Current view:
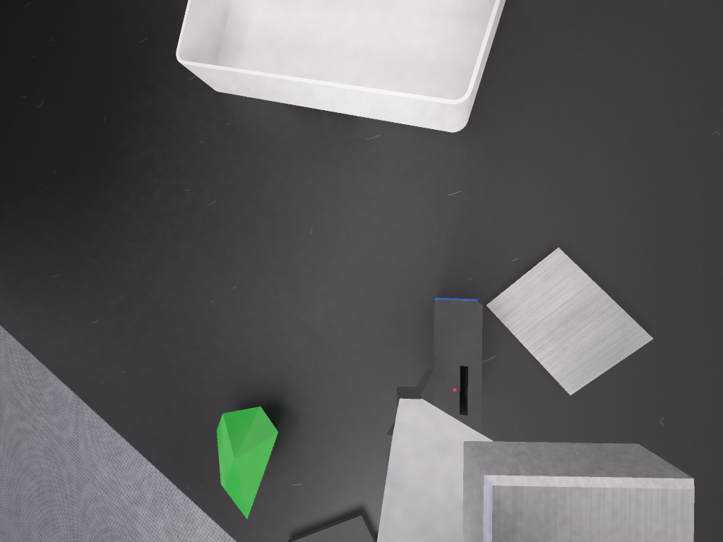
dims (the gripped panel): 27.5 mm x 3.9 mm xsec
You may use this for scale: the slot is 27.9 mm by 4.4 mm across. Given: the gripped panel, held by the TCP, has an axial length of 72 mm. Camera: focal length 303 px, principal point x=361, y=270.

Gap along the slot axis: 9 mm
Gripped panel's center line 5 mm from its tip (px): x=428, y=398
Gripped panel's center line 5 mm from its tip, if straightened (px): x=429, y=398
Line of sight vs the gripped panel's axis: 24 degrees
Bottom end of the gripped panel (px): x=430, y=394
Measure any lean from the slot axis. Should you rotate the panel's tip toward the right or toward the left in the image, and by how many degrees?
Toward the left, 7°
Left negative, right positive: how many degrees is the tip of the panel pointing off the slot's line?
7°
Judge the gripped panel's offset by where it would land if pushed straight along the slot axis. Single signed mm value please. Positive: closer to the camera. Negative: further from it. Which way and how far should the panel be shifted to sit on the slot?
1
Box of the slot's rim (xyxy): [459, 365, 468, 415]
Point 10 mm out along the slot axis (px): x=464, y=397
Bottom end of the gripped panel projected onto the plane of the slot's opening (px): x=430, y=388
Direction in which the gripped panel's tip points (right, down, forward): [0.39, 0.00, 0.92]
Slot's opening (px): x=463, y=390
